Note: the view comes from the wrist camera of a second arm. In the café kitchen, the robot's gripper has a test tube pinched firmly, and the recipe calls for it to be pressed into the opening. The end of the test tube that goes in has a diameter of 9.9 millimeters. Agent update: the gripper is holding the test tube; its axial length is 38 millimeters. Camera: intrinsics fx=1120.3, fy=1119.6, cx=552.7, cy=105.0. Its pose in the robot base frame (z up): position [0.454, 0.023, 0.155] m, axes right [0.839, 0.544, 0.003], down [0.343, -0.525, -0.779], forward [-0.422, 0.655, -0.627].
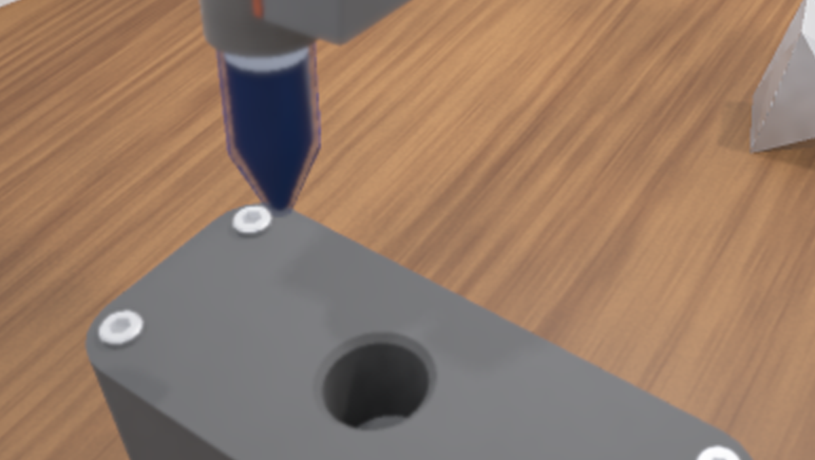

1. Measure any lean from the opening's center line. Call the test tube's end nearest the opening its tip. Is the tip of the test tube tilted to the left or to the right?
The tip is tilted to the left.
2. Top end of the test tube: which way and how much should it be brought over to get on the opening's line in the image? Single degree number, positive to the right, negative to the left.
-5°
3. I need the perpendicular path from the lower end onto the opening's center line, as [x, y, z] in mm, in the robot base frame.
[10.3, 0.7, 0.0]
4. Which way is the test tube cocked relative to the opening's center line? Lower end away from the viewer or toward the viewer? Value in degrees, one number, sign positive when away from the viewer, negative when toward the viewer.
-5
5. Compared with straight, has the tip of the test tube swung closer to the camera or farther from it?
closer
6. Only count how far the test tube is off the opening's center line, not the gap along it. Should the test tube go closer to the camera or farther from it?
Closer
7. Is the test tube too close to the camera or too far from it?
Too far
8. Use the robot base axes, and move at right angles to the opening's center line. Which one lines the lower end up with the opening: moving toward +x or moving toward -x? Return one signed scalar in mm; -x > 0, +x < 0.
-10.3
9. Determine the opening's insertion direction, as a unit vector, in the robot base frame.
[0.00, 0.00, -1.00]
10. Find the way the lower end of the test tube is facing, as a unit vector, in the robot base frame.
[0.01, -0.12, -0.99]
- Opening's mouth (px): [375, 380]
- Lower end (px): [280, 210]
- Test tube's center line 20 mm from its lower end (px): [267, 57]
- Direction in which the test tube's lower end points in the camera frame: [-0.06, 0.84, 0.54]
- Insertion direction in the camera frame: [0.00, 0.78, 0.63]
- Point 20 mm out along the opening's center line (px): [357, 268]
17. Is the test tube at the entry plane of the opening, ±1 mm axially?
No
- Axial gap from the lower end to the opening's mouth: 24.1 mm
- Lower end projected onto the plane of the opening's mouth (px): [308, 347]
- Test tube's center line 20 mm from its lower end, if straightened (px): [251, 69]
